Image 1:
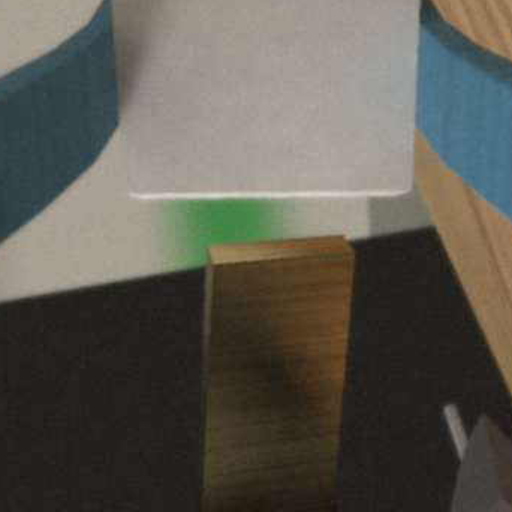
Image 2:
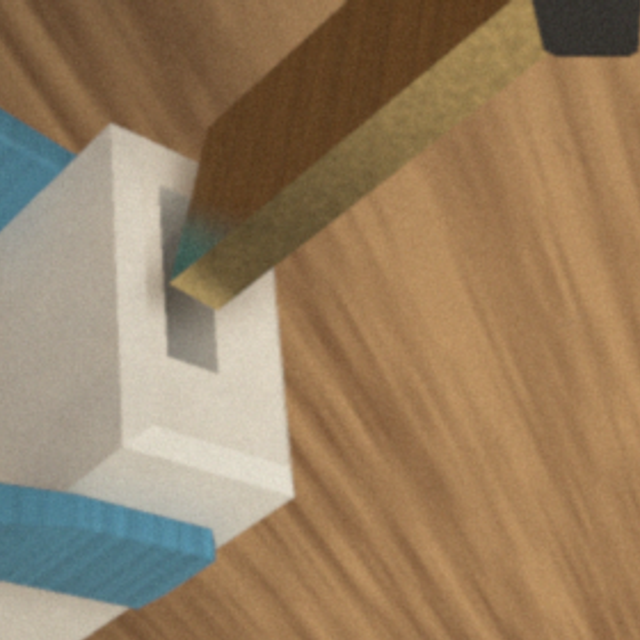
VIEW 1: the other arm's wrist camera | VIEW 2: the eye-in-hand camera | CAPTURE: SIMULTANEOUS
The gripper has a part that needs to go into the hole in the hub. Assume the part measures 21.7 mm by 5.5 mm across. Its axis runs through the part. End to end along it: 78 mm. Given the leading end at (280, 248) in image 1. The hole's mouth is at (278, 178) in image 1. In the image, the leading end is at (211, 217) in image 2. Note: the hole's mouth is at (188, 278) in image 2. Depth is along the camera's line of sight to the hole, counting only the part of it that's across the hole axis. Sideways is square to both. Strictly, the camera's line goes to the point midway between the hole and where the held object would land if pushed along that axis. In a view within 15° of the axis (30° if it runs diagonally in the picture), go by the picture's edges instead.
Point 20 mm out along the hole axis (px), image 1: (279, 292)
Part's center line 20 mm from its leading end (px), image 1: (273, 362)
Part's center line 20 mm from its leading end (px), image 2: (329, 117)
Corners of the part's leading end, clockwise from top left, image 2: (206, 127), (251, 156), (216, 311), (168, 284)
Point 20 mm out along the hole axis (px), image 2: (303, 180)
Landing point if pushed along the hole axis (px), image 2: (158, 264)
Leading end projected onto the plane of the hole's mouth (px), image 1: (280, 191)
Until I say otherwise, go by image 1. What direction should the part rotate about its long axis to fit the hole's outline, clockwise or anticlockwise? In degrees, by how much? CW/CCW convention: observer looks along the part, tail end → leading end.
13 degrees anticlockwise
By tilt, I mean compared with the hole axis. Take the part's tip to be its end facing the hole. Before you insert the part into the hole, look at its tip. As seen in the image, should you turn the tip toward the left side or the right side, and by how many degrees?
The left side, 4 degrees
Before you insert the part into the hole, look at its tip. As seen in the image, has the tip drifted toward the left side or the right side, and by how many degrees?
The right side, 4 degrees
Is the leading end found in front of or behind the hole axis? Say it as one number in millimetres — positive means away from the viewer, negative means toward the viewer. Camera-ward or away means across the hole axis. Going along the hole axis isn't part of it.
-3.6
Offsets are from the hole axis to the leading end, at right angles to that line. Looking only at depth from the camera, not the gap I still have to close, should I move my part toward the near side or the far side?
Toward the far side.
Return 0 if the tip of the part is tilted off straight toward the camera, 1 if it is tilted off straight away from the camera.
1
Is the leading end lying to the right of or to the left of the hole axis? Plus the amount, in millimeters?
0.3 mm right
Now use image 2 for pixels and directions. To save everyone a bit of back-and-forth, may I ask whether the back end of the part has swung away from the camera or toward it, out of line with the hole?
Toward
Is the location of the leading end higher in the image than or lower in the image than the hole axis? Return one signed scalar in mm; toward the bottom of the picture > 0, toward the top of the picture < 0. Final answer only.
-3.0
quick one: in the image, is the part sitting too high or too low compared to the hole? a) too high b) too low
a
